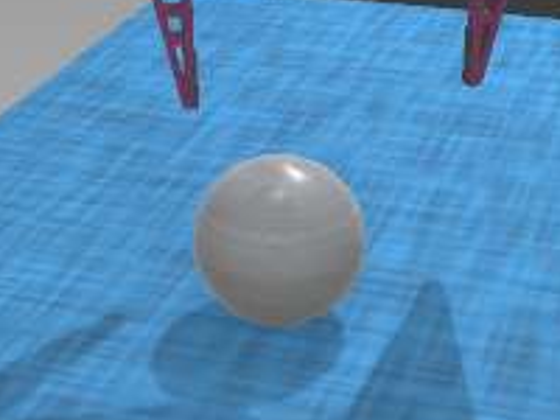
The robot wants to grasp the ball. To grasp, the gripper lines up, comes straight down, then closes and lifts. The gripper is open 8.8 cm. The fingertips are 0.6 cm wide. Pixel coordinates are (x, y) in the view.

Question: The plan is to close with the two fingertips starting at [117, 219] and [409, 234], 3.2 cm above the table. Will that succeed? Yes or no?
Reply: Yes
